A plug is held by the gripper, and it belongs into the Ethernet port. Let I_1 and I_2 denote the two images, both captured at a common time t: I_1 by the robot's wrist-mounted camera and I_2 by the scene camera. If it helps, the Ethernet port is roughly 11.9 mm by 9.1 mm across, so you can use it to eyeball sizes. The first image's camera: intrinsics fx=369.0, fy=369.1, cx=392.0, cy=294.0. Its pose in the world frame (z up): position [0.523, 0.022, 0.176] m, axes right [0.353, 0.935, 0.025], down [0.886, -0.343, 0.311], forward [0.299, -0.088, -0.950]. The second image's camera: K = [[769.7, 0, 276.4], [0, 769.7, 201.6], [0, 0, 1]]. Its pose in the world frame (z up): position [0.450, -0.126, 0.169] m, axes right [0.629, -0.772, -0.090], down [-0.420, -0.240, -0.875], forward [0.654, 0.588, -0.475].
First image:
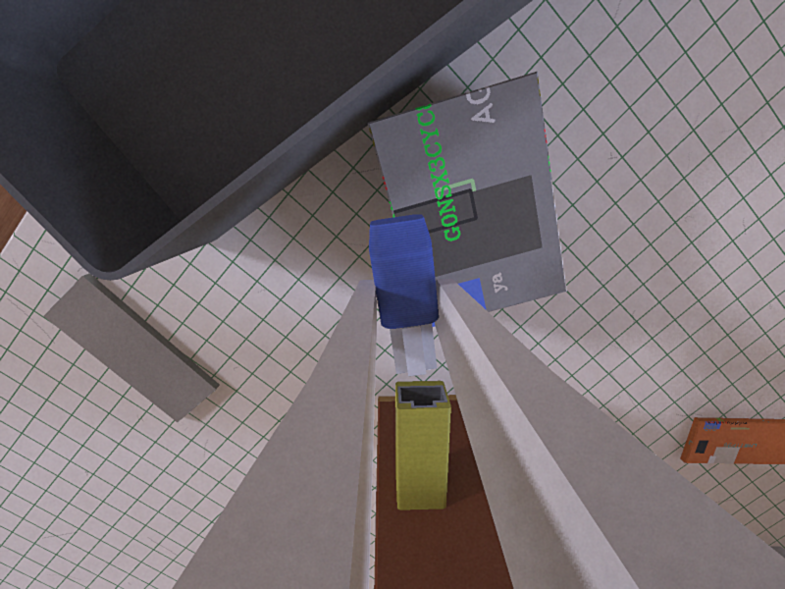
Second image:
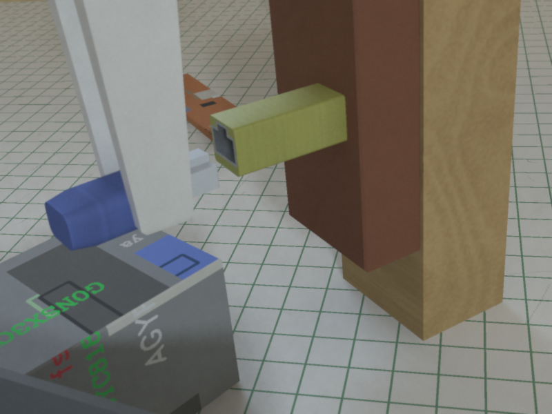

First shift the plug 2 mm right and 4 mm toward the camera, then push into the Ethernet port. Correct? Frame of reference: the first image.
No. Swing the plug's tail end 7.3° right, pivoting on its tip. Then make that move, and slide it straight in.
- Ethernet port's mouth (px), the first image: (421, 394)
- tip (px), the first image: (415, 365)
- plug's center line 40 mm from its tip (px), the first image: (397, 229)
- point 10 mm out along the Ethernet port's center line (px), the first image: (422, 362)
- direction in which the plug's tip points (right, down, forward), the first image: [0.14, 0.94, 0.33]
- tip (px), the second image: (206, 169)
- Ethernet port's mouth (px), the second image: (224, 145)
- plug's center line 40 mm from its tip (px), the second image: (68, 222)
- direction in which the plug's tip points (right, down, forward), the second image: [0.79, -0.34, 0.51]
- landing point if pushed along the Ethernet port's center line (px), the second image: (228, 162)
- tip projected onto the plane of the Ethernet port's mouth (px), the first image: (415, 385)
